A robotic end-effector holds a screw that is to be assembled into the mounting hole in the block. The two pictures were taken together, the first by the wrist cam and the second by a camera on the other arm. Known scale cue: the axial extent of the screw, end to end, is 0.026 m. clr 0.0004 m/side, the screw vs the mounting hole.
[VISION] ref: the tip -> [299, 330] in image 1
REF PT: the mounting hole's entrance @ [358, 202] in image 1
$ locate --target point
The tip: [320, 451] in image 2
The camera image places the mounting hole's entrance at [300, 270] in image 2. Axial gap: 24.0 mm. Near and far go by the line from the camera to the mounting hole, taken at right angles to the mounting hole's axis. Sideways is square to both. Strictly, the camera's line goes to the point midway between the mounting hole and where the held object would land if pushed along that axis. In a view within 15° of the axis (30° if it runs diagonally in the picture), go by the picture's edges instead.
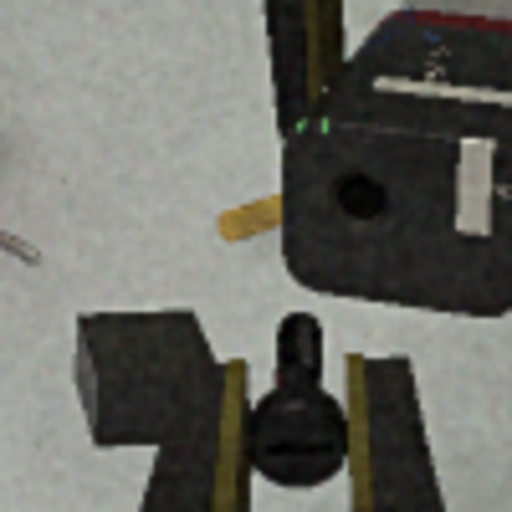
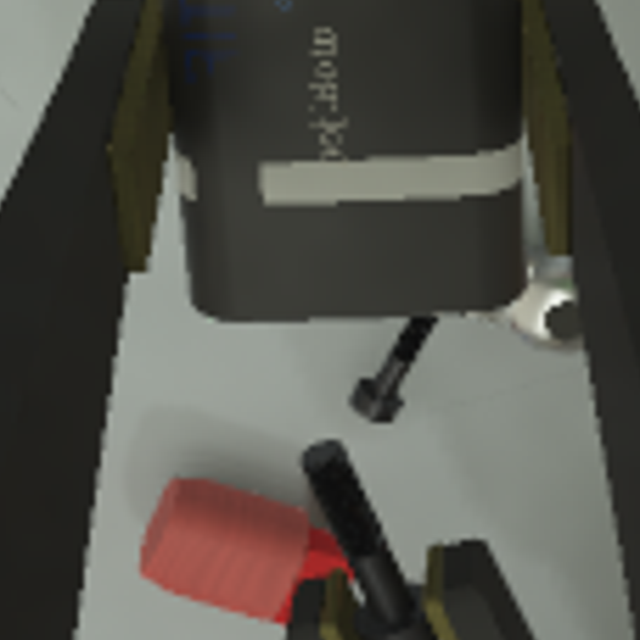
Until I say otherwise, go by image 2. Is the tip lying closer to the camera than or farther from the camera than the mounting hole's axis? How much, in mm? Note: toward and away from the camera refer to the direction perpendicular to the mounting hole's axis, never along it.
4 mm farther
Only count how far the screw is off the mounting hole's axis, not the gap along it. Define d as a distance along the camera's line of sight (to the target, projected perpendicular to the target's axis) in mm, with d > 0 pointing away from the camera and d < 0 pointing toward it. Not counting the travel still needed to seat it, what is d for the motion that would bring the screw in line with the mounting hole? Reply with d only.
-4
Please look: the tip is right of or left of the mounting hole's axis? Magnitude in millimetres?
1 mm right
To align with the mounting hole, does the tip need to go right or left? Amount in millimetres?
1 mm left
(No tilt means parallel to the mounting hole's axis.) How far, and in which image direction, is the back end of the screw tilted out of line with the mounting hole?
17° to the right
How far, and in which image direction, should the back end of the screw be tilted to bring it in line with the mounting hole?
17° to the left
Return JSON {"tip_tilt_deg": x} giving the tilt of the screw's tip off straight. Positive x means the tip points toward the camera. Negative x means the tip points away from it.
{"tip_tilt_deg": -6}
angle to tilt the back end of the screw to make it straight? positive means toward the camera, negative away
-6°
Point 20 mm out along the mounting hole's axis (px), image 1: [309, 278]
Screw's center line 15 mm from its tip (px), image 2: [372, 563]
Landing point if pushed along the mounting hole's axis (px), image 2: [304, 249]
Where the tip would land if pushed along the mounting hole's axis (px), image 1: [359, 235]
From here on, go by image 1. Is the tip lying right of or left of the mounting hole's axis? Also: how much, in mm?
2 mm right
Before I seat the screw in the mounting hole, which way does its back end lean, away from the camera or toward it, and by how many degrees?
Toward the camera, by 13 degrees.
